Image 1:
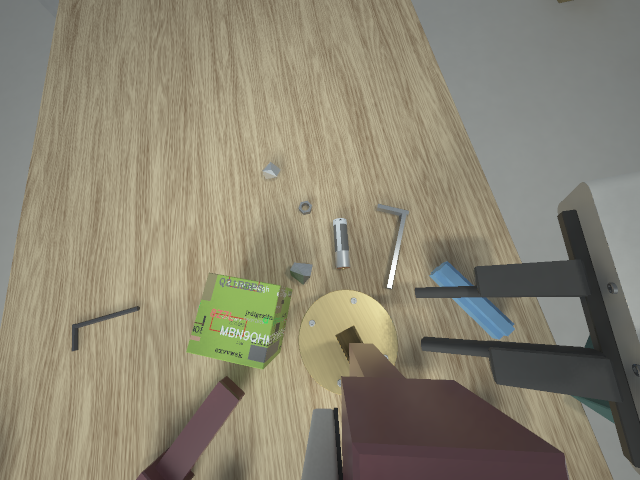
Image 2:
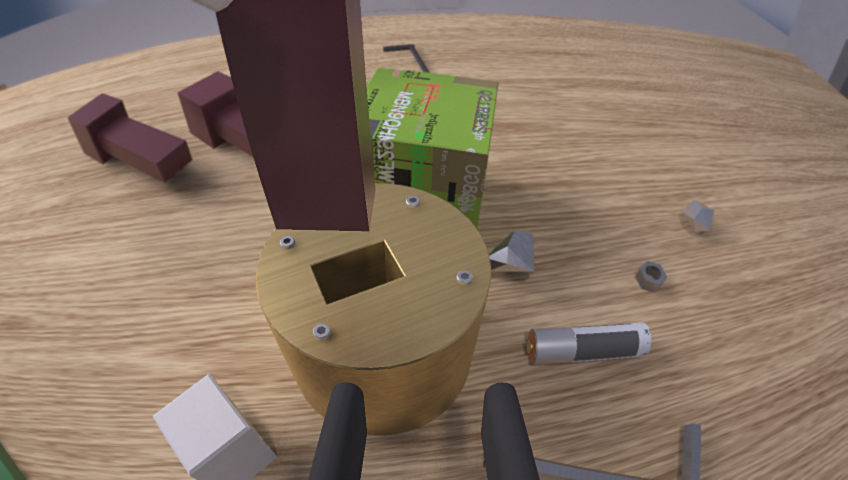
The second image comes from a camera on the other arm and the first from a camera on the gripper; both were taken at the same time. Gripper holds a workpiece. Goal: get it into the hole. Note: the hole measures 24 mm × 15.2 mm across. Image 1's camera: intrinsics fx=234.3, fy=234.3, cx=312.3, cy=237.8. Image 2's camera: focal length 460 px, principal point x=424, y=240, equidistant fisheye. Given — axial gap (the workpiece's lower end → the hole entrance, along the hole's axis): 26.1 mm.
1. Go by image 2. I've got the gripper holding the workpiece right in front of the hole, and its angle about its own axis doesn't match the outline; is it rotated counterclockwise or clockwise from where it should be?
It's rotated 28° clockwise from where it should be.

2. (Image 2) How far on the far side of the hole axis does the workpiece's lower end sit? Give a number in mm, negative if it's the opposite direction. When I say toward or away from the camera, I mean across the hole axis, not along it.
-1.1
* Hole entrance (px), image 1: x=353, y=346
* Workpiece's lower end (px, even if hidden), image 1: x=361, y=363
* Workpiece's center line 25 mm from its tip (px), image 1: x=368, y=377
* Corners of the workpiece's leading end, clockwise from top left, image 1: x=350, y=344, x=370, y=345, x=372, y=383, x=351, y=382
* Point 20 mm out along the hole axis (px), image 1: x=355, y=352
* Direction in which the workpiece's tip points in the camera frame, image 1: [0.06, 0.24, 0.97]
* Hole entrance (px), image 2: x=356, y=270
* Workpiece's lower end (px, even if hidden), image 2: x=327, y=212
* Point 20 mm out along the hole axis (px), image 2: x=350, y=223
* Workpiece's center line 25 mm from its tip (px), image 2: x=311, y=130
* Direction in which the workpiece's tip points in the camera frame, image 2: [0.00, 0.66, 0.75]
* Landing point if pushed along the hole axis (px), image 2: x=338, y=276
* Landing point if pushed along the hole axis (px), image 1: x=356, y=354

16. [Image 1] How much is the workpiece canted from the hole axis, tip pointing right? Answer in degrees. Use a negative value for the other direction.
-1

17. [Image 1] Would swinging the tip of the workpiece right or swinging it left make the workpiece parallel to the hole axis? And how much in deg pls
1° right
